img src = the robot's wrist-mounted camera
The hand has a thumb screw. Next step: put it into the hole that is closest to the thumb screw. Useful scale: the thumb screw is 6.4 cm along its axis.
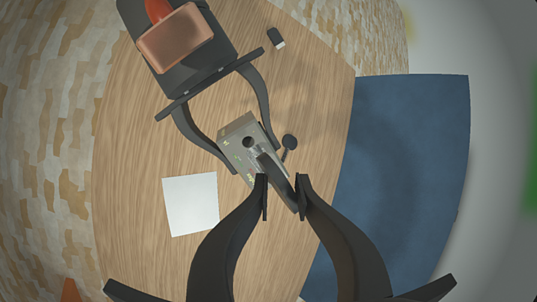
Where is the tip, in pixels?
(251,152)
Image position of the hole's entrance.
(248,142)
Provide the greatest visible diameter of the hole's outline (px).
12
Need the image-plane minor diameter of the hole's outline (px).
11
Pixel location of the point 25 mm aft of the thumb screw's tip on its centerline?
(263,166)
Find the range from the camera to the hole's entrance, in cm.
16.6 cm
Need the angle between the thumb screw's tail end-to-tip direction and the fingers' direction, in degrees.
25.0
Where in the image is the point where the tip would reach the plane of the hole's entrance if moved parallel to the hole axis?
(249,145)
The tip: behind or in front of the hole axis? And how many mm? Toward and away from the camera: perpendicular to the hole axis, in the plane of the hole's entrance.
3 mm behind
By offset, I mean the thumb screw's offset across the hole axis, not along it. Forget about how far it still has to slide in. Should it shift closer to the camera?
Yes
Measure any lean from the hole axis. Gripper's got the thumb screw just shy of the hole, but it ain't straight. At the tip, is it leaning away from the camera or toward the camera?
Toward
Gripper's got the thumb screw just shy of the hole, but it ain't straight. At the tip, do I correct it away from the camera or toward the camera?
Away
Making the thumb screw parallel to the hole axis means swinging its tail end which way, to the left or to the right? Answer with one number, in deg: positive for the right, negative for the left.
-12.4
